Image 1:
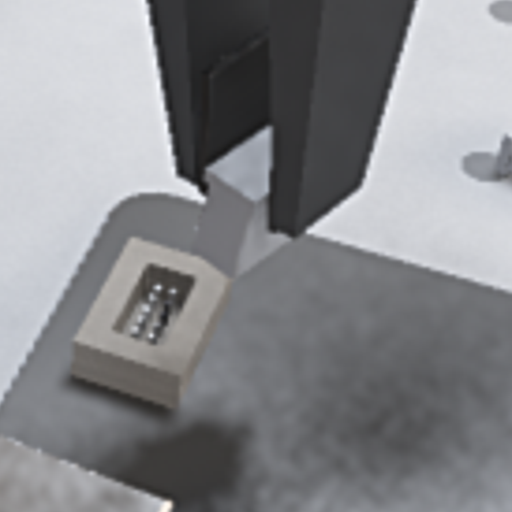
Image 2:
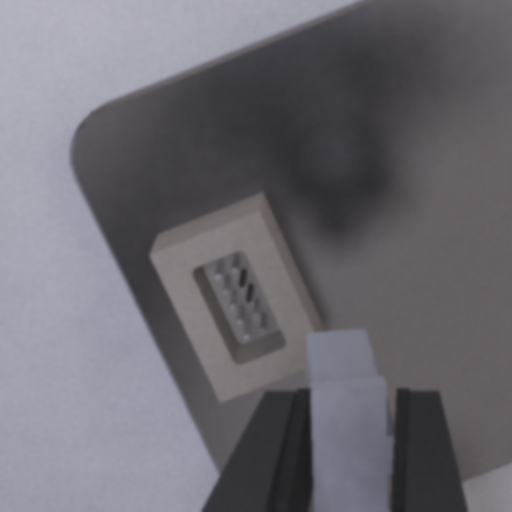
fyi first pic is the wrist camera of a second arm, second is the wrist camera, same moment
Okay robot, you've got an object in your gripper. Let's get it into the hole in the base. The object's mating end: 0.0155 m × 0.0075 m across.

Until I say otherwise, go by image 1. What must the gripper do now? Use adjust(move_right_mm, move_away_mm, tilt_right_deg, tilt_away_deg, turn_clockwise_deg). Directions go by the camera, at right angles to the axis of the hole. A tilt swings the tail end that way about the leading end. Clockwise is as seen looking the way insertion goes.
adjust(-11.3, 7.8, -5, 1, -21)

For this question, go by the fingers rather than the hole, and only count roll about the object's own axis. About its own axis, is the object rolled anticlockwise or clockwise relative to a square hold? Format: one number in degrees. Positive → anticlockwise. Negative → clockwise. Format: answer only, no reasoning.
0

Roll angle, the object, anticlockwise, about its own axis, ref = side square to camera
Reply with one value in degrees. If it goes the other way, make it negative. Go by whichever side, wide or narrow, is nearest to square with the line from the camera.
-28
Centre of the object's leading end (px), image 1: (247, 240)
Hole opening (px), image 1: (155, 303)
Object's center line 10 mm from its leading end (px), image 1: (262, 189)
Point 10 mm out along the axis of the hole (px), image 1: (161, 257)
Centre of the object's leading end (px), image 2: (337, 389)
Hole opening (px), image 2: (239, 308)
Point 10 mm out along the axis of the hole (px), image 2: (233, 342)
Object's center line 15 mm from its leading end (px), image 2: (349, 455)
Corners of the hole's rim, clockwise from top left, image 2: (189, 270), (243, 248), (288, 346), (235, 367)
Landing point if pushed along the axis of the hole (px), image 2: (337, 305)
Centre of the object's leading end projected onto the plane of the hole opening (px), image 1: (228, 353)
